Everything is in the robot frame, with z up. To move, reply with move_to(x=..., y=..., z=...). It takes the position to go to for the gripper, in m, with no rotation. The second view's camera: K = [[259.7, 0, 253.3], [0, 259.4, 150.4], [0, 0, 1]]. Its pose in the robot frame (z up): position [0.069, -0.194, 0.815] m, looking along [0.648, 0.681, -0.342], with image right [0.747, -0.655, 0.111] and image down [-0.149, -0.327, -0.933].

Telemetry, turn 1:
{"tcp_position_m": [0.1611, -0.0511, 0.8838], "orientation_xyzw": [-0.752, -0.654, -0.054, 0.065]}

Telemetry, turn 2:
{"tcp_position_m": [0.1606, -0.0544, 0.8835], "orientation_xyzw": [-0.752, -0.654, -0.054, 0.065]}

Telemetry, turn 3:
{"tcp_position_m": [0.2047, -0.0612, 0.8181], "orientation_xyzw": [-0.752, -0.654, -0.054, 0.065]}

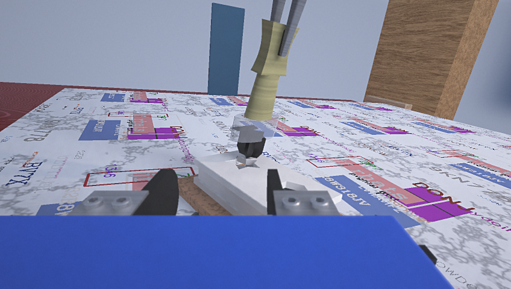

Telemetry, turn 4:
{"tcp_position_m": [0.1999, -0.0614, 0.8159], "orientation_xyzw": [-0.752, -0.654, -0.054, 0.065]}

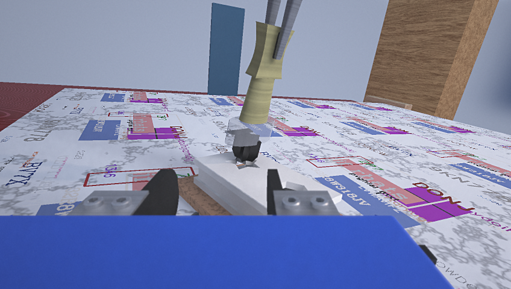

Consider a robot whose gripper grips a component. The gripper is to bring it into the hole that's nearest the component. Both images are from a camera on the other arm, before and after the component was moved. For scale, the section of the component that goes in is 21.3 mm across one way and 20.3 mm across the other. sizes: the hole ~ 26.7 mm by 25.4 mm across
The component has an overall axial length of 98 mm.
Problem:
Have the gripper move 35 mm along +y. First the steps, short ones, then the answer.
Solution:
Now at [0.1999, -0.0614, 0.8159]
Move by [0.0000, 0.0350, 0.0000]
x: 0.1999 + 0.0000 = 0.1999
y: -0.0614 + 0.0350 = -0.0264
z: 0.8159 + 0.0000 = 0.8159
Answer: move_to(x=0.1999, y=-0.0264, z=0.8159)

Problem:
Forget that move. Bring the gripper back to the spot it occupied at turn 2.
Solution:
move_to(x=0.1606, y=-0.0544, z=0.8835)
